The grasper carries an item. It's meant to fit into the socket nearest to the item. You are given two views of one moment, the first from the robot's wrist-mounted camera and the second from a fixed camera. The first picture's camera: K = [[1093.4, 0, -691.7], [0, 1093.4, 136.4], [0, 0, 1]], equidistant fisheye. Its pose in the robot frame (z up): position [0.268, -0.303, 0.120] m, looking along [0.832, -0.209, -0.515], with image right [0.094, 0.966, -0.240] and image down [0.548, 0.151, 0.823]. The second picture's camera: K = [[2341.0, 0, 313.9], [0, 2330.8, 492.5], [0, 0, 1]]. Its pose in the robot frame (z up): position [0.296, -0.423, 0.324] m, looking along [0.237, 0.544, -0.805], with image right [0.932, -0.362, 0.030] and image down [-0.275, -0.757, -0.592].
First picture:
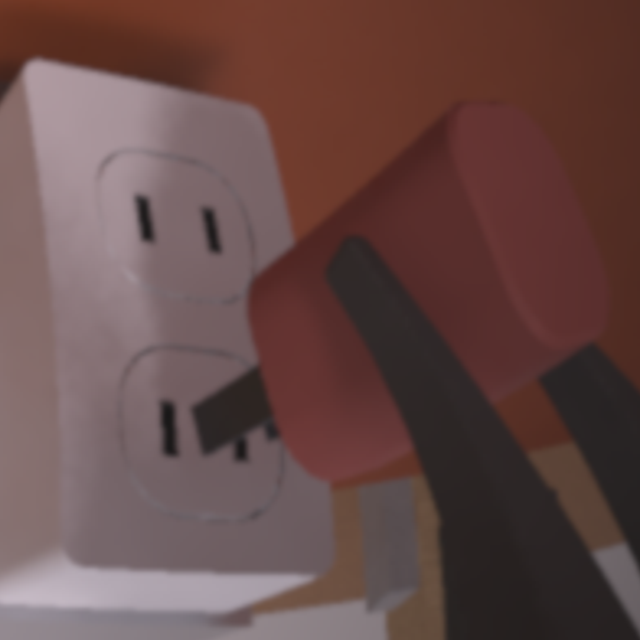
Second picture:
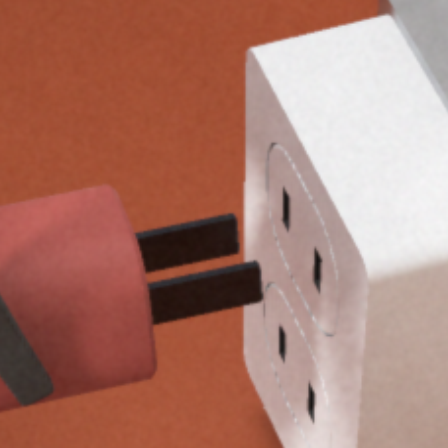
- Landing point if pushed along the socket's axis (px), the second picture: [309, 240]
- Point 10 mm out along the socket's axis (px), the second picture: [237, 257]
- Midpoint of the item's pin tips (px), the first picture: [231, 425]

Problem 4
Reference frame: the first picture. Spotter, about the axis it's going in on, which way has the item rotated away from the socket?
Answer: Counterclockwise

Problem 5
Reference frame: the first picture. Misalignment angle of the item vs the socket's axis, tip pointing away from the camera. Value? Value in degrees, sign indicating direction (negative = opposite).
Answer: -4

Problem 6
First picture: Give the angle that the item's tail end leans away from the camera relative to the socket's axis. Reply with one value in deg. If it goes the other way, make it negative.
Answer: 4
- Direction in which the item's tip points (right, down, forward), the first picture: [0.02, 0.55, 0.84]
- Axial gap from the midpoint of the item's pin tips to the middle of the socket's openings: 9.2 mm
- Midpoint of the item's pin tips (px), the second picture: [249, 256]
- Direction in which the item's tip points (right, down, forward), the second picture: [0.96, -0.22, 0.18]
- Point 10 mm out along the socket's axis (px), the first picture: [249, 403]
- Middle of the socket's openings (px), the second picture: [301, 239]

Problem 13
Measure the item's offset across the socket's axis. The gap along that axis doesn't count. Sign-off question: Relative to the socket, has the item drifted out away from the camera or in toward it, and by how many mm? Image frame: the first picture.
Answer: In toward the camera, 3.8 mm

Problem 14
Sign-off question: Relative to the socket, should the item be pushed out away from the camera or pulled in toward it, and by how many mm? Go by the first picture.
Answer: Out away from the camera, 3.8 mm
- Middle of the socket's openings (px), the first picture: [205, 431]
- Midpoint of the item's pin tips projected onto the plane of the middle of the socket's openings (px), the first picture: [190, 450]
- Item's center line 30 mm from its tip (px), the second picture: [44, 299]
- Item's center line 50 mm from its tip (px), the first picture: [534, 217]
